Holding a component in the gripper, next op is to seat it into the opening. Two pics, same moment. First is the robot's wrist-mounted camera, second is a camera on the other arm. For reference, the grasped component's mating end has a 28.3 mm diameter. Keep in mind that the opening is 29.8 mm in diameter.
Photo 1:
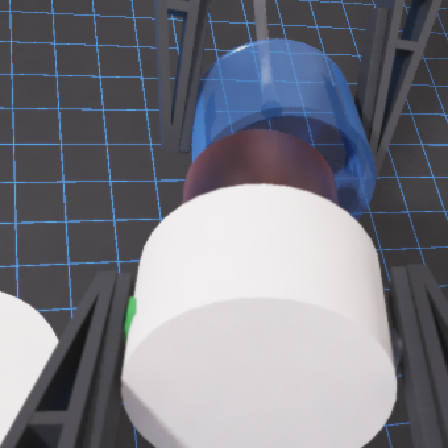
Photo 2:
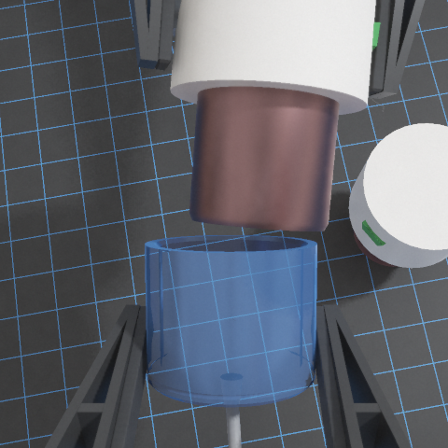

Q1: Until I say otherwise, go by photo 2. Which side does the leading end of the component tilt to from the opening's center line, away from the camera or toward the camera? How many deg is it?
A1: Toward, 1 degree
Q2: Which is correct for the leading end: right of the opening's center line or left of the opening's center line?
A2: Right
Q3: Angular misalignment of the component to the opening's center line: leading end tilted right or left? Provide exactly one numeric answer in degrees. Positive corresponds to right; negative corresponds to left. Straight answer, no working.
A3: -5
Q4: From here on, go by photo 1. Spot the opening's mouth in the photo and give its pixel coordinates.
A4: (285, 185)
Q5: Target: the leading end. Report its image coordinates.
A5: (260, 190)
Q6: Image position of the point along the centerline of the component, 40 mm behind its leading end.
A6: (259, 351)
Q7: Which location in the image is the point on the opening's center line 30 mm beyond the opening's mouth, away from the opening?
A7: (304, 293)
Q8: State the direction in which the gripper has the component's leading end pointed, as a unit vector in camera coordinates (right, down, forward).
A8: [-0.01, -0.60, 0.80]
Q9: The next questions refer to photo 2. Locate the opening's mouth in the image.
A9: (231, 242)
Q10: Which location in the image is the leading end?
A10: (257, 225)
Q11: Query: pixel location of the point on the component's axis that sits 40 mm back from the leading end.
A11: (274, 23)
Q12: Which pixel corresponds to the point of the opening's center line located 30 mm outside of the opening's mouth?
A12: (230, 93)
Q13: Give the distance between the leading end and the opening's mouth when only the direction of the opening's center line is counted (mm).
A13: 3.7 mm
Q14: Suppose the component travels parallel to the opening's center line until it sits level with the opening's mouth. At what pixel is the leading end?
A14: (257, 243)
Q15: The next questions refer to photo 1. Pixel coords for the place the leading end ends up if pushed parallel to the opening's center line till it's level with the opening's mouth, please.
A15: (258, 178)
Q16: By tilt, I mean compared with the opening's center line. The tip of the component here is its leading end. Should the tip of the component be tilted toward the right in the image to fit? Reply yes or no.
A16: no
